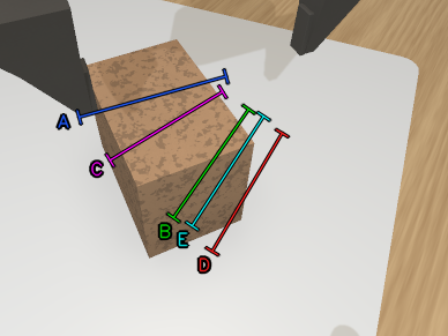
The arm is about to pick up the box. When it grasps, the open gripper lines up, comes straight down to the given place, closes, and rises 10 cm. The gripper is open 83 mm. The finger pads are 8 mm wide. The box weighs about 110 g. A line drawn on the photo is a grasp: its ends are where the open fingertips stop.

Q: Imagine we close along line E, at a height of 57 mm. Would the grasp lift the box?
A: No.
